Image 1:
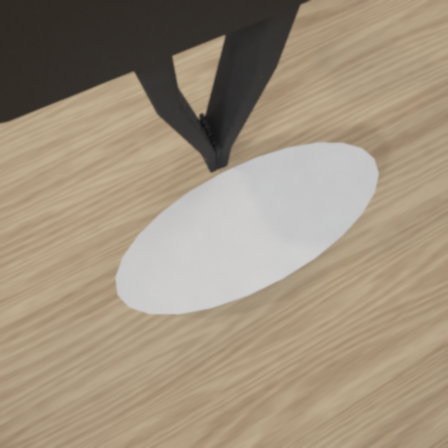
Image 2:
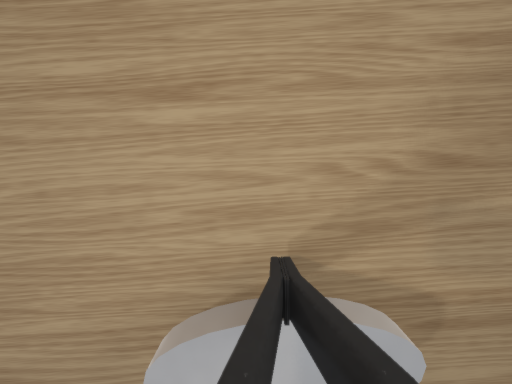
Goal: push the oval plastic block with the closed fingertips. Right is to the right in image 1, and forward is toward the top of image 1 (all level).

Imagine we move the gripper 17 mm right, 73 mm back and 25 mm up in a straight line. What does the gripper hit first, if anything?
The oval plastic block
